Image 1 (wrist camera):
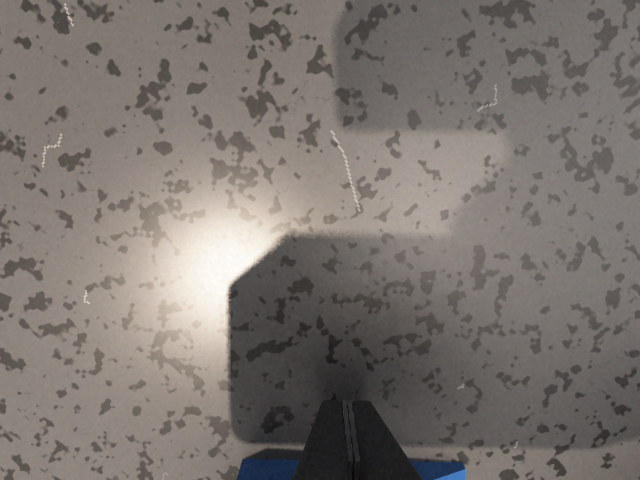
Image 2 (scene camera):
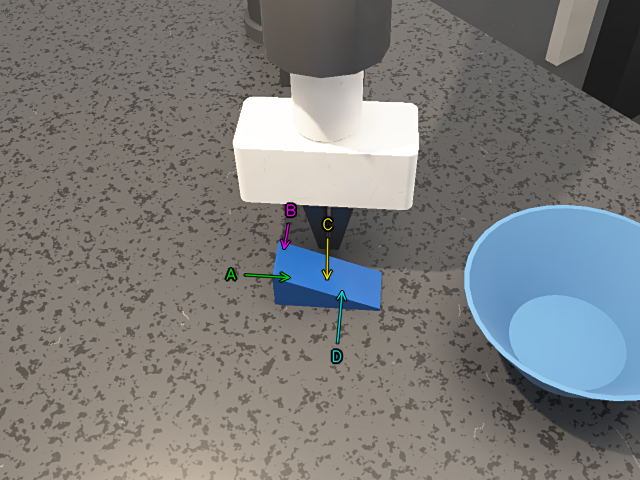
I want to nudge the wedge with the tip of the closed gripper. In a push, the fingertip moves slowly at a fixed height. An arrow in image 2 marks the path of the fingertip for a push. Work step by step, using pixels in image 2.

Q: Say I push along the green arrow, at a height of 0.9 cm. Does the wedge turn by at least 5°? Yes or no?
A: Center of mass: (314, 279)
Path: (245, 274) to (288, 277)
Looking along the push, its line passes 0.2 cm left of the center of mass.
That leaves almost no lever to turn it.
Answer: No
